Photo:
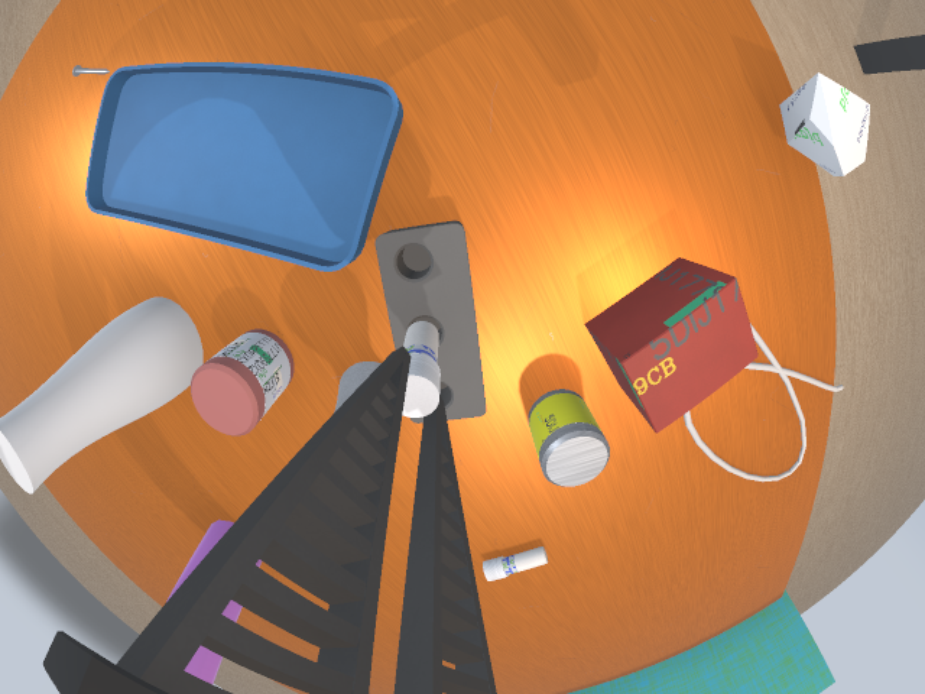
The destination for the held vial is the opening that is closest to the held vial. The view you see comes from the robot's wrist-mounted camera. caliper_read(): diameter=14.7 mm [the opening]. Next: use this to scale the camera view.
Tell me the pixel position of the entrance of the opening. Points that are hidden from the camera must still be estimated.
(425, 333)

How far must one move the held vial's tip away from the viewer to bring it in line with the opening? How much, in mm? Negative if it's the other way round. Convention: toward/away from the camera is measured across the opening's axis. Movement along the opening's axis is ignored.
0.5

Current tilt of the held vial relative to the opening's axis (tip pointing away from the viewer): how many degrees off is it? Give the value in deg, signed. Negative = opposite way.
-5

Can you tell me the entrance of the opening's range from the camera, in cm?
16.8 cm

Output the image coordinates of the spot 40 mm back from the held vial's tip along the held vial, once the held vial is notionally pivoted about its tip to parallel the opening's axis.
(413, 375)

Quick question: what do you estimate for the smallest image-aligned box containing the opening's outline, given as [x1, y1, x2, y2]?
[408, 317, 441, 349]

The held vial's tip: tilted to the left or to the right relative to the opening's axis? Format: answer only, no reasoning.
Left

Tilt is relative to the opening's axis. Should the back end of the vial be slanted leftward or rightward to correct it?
It should be slanted leftward.

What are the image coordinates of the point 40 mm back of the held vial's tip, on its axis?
(415, 385)

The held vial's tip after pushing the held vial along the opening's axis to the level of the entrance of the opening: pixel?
(423, 332)
